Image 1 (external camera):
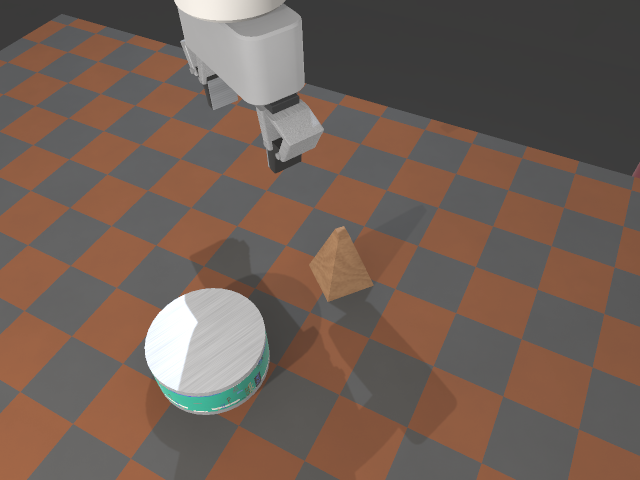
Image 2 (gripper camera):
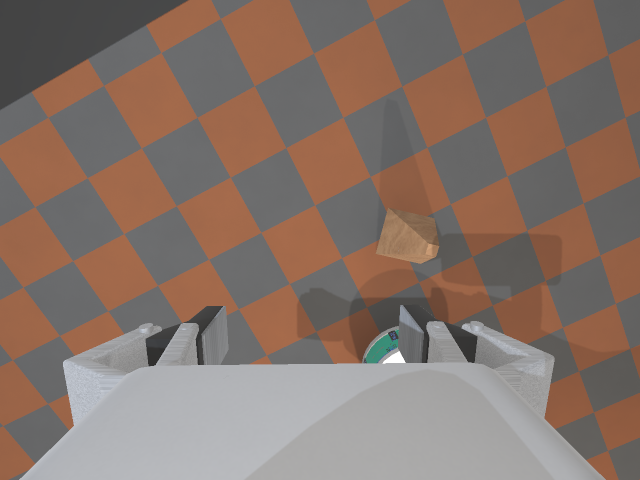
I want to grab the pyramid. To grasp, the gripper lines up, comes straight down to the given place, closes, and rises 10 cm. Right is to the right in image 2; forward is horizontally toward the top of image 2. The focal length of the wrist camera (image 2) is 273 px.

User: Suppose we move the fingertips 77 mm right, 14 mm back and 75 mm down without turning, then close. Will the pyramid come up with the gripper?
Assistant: No.
